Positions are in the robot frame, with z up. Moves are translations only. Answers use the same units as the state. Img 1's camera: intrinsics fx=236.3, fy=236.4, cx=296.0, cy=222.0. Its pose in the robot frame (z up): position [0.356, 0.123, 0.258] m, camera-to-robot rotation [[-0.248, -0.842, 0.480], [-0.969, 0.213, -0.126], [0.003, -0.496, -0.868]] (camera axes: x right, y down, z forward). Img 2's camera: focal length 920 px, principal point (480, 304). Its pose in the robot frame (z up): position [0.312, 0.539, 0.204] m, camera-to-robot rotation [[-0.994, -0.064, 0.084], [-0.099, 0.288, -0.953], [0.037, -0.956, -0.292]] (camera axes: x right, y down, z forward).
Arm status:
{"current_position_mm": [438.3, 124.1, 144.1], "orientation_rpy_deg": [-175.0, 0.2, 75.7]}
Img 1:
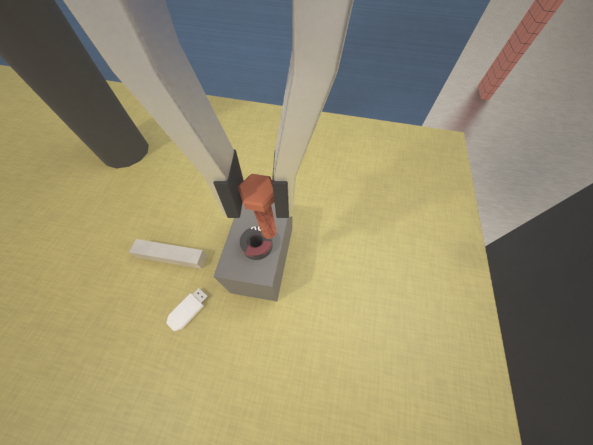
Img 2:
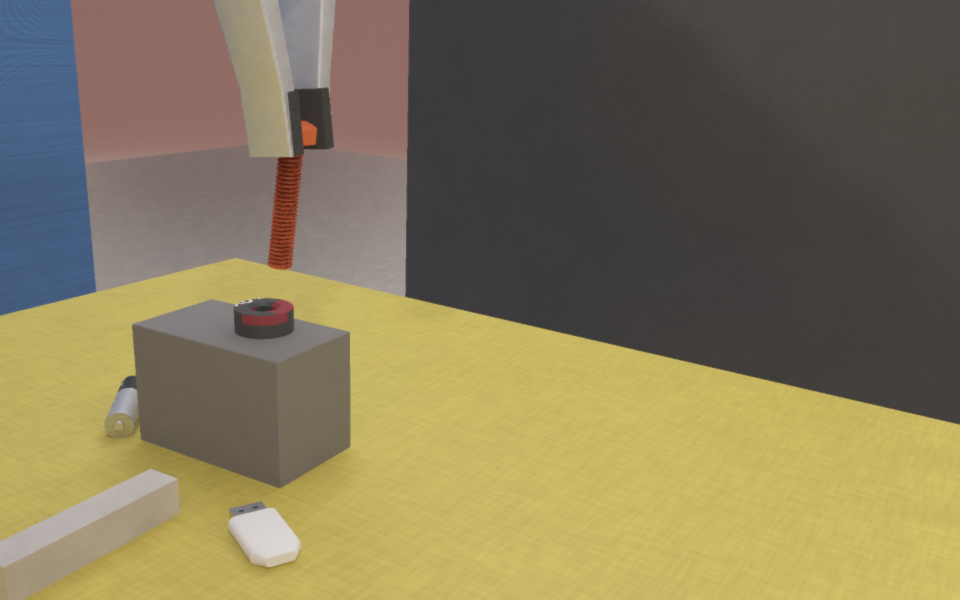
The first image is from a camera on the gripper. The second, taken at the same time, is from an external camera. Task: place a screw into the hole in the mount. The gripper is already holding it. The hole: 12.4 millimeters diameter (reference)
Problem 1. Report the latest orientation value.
[-175.0, 0.2, 75.7]
